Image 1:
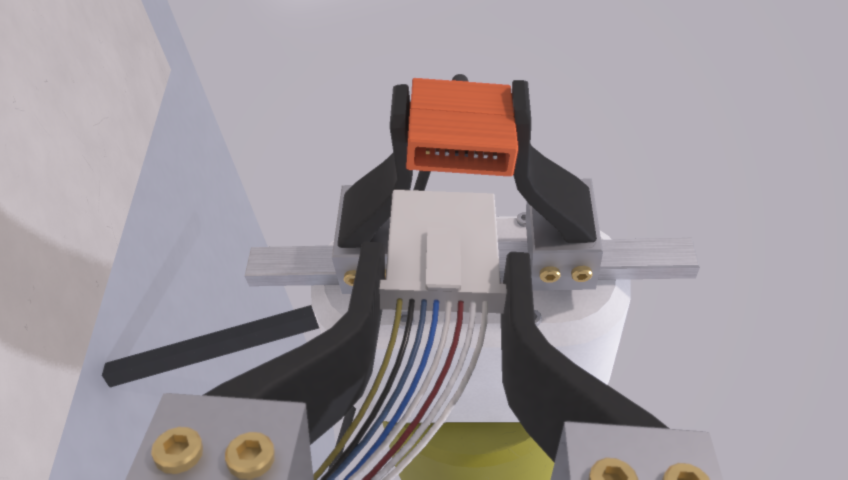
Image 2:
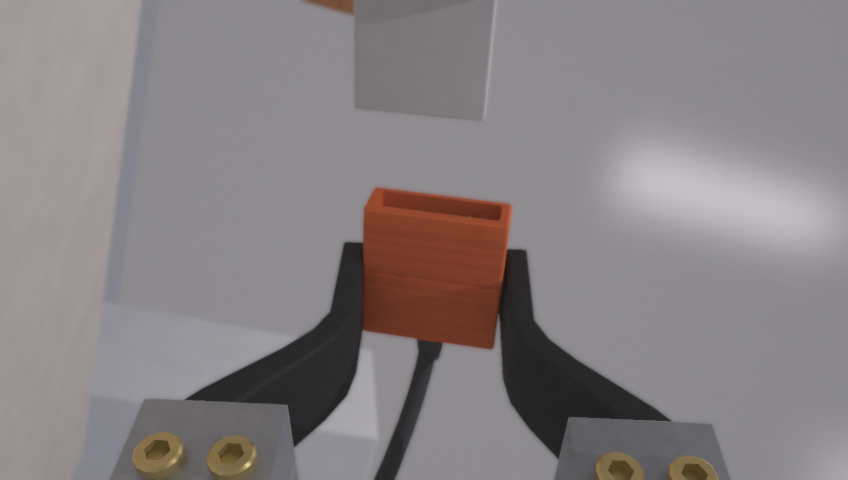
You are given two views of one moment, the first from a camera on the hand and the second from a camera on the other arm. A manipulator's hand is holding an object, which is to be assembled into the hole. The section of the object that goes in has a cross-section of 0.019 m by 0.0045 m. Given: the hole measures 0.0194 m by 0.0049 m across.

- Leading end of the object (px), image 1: (443, 199)
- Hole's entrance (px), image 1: (461, 159)
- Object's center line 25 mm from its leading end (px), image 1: (442, 299)
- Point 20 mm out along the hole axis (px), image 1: (463, 225)
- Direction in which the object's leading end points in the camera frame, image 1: [0.01, -0.70, 0.72]
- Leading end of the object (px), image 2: (420, 110)
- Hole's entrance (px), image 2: (439, 205)
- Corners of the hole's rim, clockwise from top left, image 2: (381, 190), (502, 205), (500, 221), (374, 205)
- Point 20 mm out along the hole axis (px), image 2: (447, 80)
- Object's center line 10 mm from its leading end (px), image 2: (423, 42)
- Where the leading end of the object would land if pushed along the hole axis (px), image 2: (416, 198)
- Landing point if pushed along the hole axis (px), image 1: (443, 152)
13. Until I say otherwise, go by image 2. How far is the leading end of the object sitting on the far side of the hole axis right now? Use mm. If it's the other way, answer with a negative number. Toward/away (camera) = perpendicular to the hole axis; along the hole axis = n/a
2
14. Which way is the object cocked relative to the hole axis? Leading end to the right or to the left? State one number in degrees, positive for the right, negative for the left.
0
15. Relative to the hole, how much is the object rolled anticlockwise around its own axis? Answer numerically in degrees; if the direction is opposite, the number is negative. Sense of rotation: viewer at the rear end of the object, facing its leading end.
2
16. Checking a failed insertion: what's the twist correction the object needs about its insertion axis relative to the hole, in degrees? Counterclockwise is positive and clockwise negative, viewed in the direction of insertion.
-2°
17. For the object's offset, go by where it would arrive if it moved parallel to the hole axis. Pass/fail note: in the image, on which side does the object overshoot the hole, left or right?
Left
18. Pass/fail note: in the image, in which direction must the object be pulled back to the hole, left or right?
Right
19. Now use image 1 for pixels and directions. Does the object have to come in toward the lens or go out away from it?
out
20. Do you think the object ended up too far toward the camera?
Yes
